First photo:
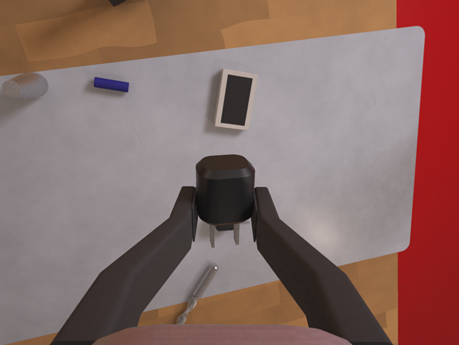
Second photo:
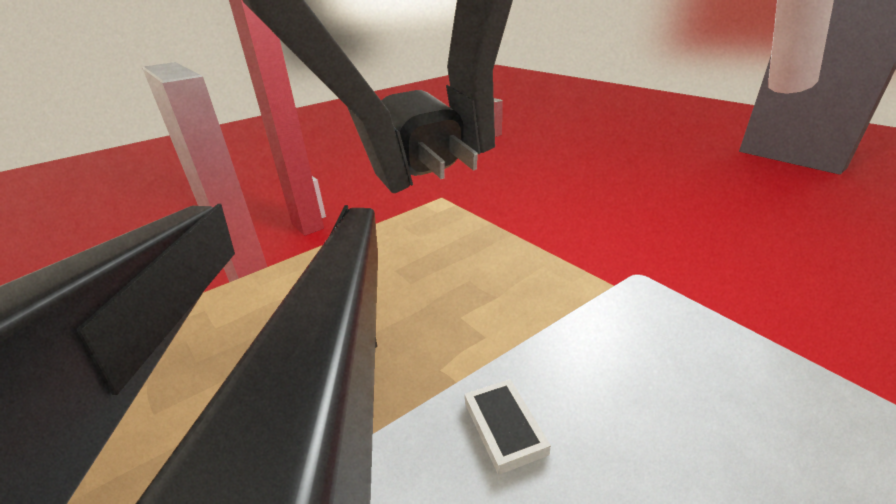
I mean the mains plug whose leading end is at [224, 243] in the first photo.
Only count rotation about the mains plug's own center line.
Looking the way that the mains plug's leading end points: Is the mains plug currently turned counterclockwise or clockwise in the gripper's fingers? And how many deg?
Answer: Counterclockwise, 11°
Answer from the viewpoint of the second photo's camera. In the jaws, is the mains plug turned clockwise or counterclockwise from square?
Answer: Clockwise
